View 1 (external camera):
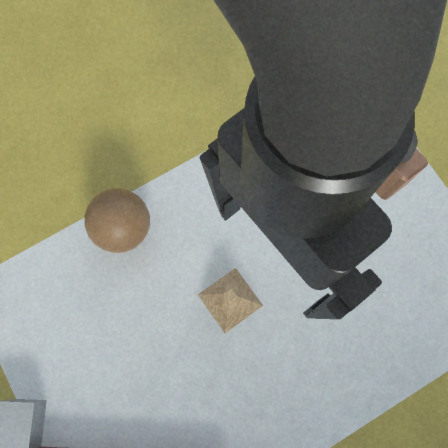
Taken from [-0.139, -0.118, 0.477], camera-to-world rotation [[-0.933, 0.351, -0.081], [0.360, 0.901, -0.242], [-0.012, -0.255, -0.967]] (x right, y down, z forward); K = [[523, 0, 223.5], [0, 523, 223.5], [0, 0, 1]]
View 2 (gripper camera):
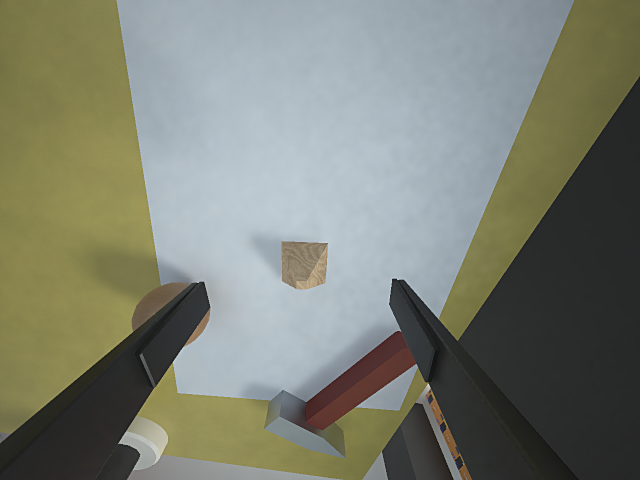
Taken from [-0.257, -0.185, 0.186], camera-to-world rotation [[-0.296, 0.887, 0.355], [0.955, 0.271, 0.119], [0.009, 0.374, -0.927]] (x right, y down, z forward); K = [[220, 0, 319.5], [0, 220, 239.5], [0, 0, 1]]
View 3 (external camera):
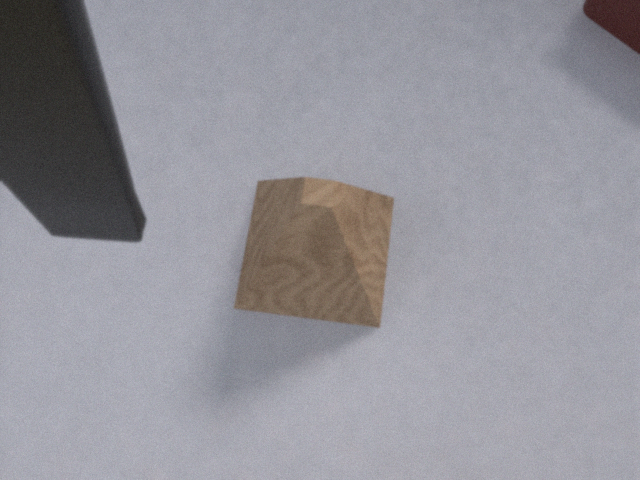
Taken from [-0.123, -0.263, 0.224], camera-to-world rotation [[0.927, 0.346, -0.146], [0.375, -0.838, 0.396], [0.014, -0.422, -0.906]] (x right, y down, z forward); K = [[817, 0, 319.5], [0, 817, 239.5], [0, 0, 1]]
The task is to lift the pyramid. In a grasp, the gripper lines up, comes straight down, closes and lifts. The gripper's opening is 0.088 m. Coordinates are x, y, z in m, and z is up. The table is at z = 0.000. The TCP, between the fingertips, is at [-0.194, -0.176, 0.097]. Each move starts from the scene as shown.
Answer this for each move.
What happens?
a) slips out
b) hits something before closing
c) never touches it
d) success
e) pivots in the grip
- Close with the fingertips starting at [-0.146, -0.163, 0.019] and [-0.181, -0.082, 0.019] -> b
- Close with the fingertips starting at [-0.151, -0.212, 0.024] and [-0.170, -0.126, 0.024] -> d
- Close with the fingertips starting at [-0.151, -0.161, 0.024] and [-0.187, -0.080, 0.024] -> b
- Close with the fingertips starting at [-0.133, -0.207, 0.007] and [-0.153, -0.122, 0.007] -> d
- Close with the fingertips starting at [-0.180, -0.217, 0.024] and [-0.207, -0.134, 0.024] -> c
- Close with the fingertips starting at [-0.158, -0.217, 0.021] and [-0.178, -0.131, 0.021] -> d
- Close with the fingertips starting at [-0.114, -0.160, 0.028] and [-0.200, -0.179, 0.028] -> d
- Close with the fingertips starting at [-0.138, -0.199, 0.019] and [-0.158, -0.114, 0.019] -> d
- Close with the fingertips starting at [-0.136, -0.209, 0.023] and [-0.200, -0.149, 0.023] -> a
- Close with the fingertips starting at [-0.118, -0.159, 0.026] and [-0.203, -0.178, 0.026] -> d
